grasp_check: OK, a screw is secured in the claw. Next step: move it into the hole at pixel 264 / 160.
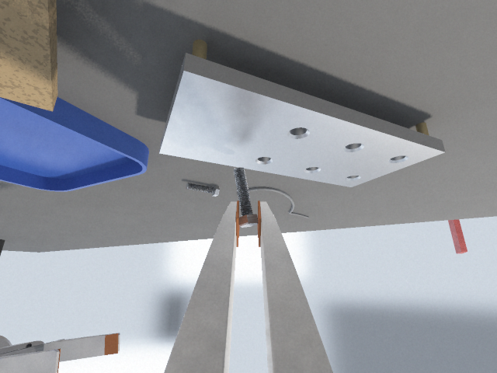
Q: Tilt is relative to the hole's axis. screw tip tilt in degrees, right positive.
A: -10
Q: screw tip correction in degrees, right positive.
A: 10
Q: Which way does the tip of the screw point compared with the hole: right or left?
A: Left
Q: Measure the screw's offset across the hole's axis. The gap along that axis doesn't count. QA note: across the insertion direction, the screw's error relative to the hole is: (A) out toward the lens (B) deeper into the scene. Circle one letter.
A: A
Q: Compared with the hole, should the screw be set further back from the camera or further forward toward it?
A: Further back
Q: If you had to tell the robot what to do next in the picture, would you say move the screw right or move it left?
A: I'd say move it right.
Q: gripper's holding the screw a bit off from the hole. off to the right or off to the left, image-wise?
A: to the left
